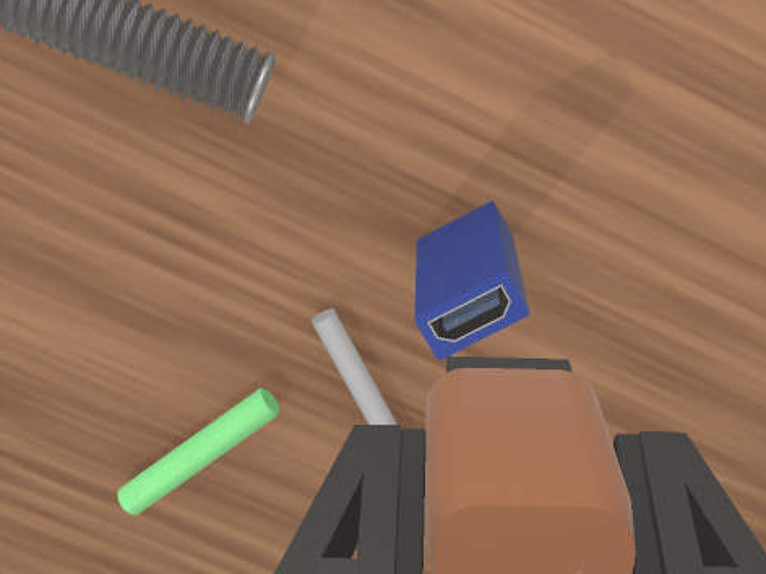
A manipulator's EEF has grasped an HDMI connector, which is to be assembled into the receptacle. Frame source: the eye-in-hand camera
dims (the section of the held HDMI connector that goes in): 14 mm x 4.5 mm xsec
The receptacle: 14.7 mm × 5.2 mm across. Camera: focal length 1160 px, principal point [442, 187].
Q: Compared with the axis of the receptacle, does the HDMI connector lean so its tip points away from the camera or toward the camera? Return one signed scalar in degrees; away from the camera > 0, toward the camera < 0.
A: 2
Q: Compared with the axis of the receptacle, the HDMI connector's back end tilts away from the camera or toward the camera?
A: Toward
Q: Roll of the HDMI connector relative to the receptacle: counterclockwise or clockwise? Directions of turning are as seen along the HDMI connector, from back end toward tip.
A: Clockwise
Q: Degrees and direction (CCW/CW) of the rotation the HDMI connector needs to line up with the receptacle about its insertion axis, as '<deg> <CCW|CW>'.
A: 30 CCW
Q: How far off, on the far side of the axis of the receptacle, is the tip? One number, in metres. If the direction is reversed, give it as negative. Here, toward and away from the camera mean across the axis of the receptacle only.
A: -0.0239
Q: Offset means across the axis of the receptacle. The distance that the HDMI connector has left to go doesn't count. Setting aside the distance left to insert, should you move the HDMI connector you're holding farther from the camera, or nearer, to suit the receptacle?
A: Farther
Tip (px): [506, 375]
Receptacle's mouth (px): [471, 316]
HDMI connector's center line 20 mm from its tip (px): [518, 455]
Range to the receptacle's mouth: 21.4 cm
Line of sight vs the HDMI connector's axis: 23 deg
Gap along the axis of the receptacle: 0.0754 m
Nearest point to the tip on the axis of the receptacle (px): [494, 558]
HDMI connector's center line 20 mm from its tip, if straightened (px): [519, 463]
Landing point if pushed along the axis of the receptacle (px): [479, 189]
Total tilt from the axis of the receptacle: 2 deg
